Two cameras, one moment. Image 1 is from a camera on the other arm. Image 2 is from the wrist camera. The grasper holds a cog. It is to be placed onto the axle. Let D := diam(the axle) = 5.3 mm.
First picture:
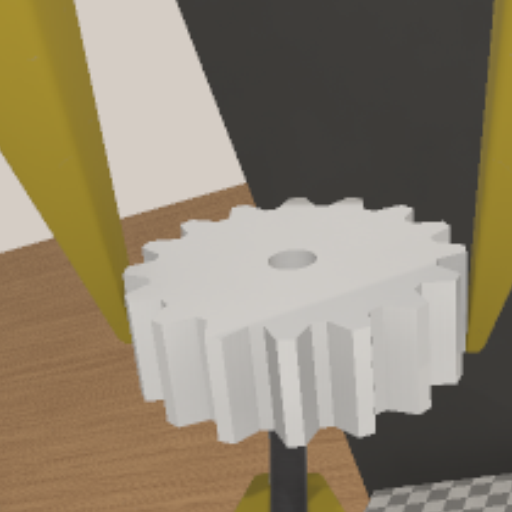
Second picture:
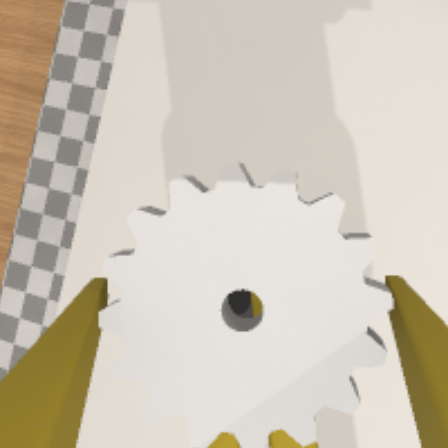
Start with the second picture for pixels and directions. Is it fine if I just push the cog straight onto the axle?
Not yet. Swing the cog's tail end 3 degrees to the right and 5 degrees toward the top of the picture, pivoting on its leading end. Move the cog 2.0 mm to the left. Then push it straight on.
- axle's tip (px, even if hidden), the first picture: [286, 374]
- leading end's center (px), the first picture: [301, 356]
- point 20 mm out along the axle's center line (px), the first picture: [283, 232]
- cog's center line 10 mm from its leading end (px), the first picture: [295, 289]
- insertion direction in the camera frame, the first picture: [0.02, 0.90, 0.44]
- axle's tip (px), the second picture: [235, 299]
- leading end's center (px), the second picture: [247, 299]
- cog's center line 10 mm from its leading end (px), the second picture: [244, 307]
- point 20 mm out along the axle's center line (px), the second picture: [234, 302]
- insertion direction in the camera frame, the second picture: [0.06, 0.07, 1.00]
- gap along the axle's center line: 2.6 mm
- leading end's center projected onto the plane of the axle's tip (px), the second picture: [247, 298]
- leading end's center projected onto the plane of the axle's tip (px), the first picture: [301, 374]

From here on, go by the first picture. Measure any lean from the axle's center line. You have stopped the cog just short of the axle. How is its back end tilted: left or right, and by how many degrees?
Left, 4°

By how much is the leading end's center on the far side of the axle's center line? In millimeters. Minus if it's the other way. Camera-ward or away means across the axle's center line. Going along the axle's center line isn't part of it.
-0.1
